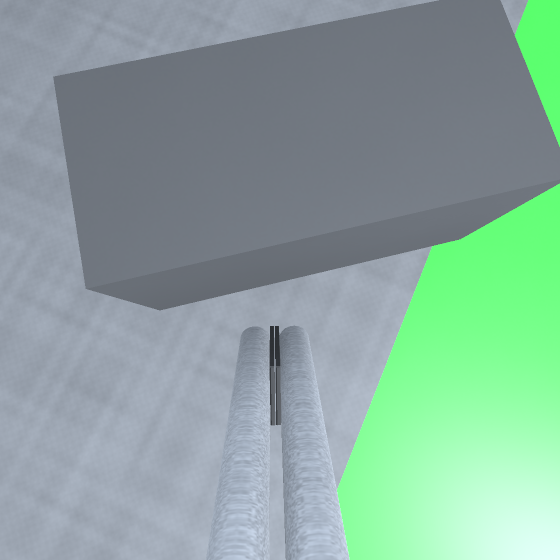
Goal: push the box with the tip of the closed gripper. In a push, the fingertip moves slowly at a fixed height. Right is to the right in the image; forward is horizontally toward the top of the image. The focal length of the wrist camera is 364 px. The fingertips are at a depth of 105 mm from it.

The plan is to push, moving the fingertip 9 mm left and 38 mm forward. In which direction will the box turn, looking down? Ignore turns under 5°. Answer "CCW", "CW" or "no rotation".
CW
